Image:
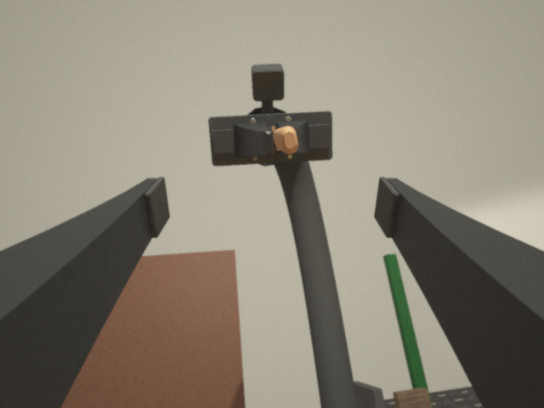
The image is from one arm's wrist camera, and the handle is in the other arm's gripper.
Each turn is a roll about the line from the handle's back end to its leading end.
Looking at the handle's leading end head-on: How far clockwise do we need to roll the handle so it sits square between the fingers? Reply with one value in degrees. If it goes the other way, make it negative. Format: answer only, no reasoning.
9

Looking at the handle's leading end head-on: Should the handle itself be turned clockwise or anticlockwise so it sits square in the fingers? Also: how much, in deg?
clockwise, 9°

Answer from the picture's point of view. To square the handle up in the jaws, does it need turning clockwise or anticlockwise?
clockwise

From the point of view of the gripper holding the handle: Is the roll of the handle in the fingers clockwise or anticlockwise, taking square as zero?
clockwise
